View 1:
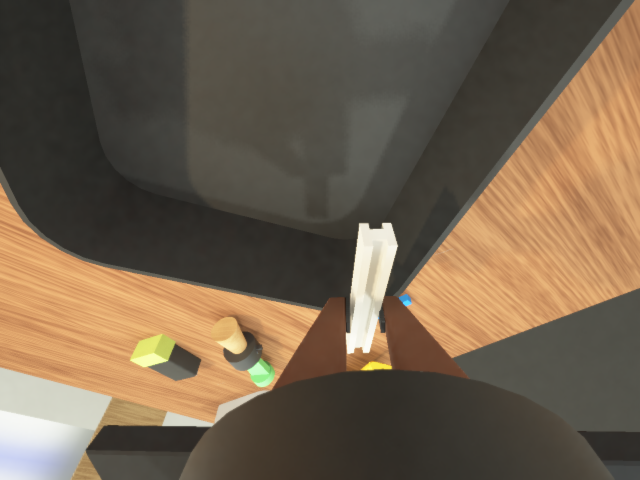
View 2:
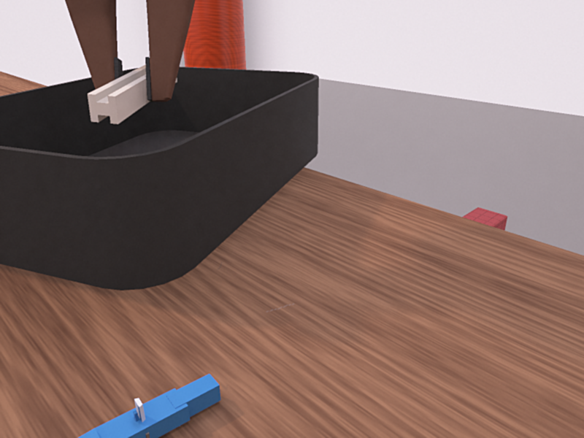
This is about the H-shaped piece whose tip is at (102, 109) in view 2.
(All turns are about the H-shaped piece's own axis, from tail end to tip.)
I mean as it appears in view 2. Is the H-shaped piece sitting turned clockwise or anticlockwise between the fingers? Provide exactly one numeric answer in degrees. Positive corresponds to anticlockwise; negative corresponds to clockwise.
-5
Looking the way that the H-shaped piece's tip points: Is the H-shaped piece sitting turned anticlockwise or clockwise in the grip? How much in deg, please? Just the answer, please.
5° anticlockwise
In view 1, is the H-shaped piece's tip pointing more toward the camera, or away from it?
away
